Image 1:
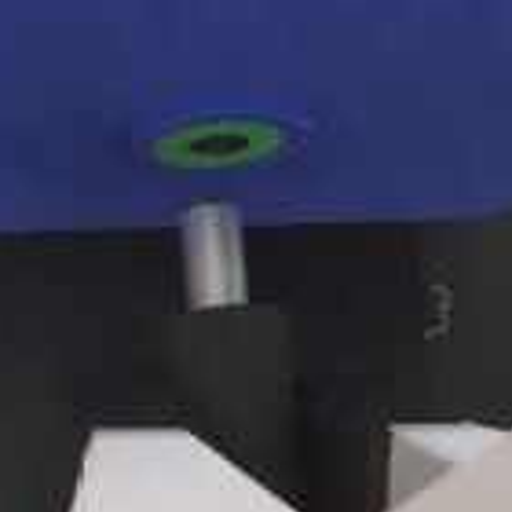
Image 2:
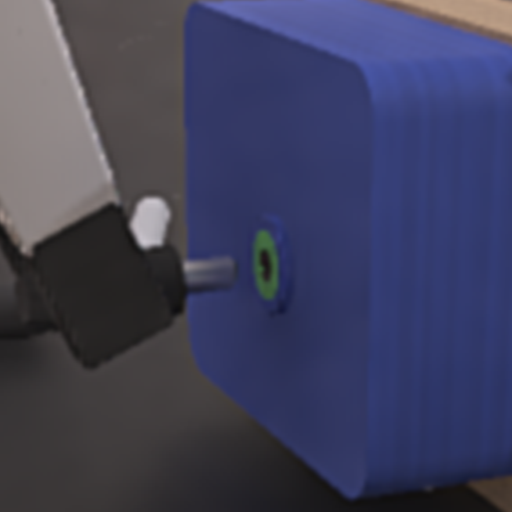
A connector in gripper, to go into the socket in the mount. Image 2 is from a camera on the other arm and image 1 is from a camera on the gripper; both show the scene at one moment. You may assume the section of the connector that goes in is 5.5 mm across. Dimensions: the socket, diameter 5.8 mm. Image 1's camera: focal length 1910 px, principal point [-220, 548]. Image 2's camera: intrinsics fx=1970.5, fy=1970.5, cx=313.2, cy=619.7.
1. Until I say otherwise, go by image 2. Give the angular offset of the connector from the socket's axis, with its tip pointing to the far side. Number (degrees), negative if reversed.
2
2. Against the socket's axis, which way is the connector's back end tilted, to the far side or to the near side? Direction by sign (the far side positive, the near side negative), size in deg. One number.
-2
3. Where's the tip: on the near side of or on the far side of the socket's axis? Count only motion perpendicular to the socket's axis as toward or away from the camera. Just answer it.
Far side
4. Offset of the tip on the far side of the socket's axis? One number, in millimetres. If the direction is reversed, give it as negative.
1.2
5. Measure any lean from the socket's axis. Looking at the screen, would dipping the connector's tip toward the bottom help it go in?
Yes
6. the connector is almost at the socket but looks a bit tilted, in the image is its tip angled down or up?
its tip is angled up.
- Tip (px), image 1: [208, 204]
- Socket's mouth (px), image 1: [217, 145]
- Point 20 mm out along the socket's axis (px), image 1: [230, 356]
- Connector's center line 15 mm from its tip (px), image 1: [223, 363]
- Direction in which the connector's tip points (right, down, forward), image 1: [-0.07, -0.99, 0.12]
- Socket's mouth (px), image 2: [266, 265]
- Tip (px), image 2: [234, 272]
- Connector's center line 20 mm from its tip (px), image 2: [123, 286]
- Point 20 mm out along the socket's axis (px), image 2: [153, 276]
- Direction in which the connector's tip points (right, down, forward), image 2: [0.91, -0.18, 0.38]
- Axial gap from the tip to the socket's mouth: 5.4 mm
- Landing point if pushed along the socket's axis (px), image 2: [263, 269]
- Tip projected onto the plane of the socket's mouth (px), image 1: [205, 149]
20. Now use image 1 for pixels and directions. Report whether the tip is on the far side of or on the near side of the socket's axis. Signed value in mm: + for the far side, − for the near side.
0.7
